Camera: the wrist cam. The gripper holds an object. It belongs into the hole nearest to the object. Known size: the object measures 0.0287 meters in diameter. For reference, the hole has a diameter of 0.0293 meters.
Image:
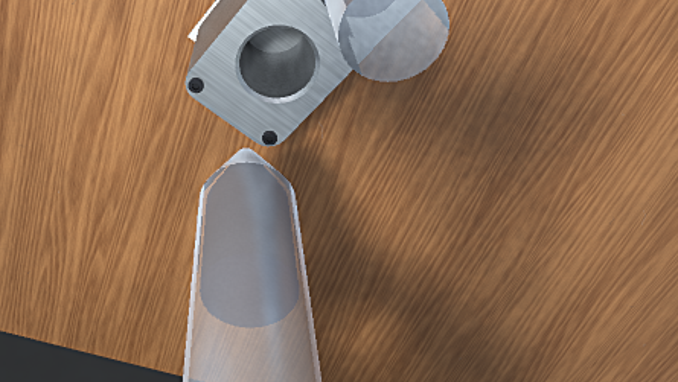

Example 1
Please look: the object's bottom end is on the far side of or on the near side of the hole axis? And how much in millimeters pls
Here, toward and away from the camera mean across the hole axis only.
Far side, 14.8 mm
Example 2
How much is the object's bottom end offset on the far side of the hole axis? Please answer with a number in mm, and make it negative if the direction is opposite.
14.8
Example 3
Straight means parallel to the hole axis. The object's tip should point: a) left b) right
b
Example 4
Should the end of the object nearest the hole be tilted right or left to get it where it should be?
right
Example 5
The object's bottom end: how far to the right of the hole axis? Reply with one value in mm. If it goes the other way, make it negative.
-11.5
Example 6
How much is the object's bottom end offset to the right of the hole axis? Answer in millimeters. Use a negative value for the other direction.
-11.5
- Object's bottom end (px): (246, 157)
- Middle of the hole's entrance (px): (277, 65)
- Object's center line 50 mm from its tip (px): (248, 257)
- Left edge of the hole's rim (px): (239, 66)
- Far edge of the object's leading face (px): (246, 166)
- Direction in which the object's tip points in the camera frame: [0.05, -0.47, 0.88]
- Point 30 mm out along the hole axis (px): (279, 99)
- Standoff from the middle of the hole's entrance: 43.9 mm
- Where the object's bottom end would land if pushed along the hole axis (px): (248, 100)
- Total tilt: 2.0 degrees
